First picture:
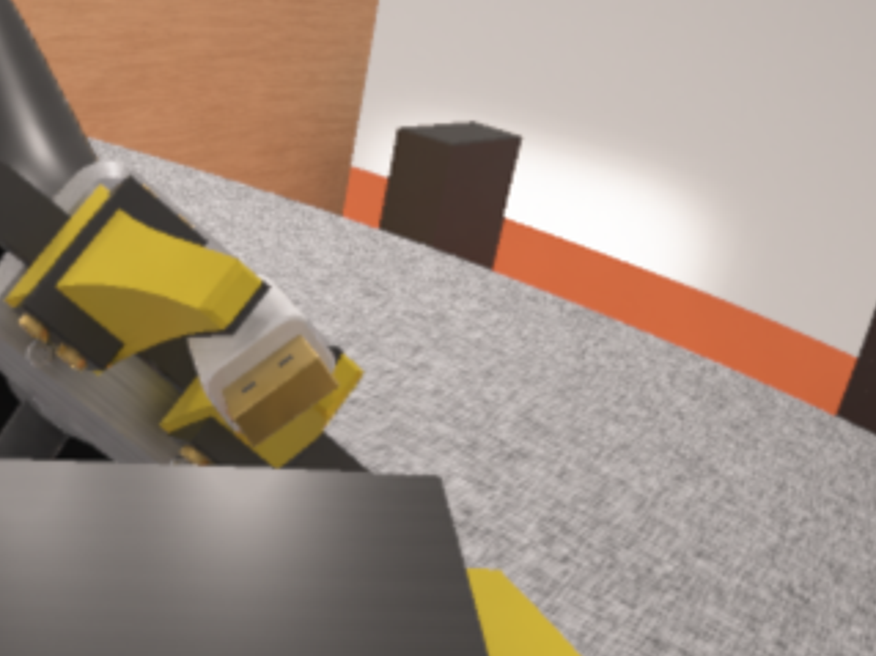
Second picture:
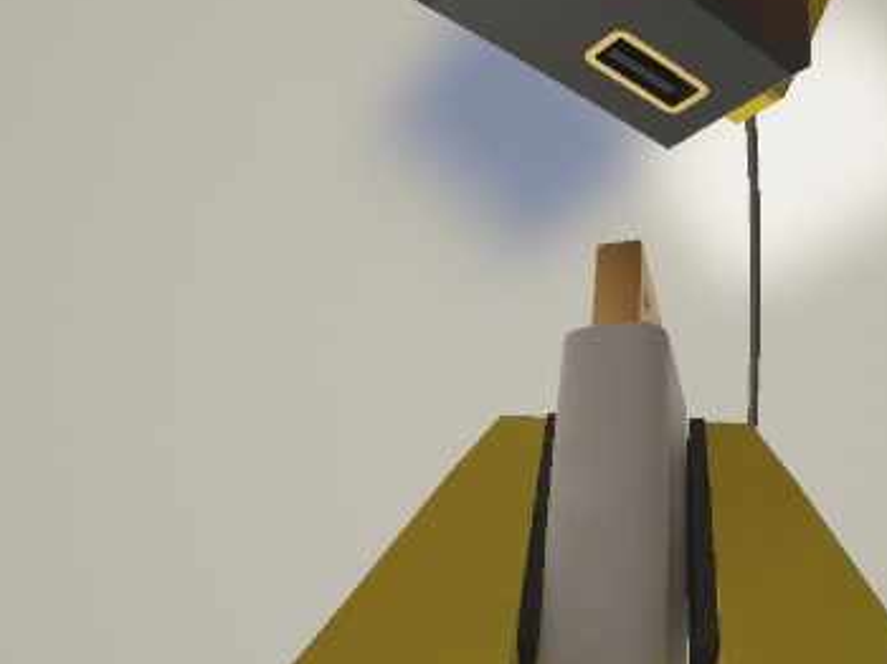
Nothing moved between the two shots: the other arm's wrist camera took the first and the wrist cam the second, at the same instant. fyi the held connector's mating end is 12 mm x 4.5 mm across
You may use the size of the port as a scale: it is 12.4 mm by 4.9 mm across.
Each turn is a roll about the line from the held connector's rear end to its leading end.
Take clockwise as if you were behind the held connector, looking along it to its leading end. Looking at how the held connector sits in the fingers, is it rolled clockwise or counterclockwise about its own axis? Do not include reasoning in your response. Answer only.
Counterclockwise
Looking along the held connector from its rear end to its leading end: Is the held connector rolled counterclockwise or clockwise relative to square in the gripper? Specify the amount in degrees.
Counterclockwise, 12°
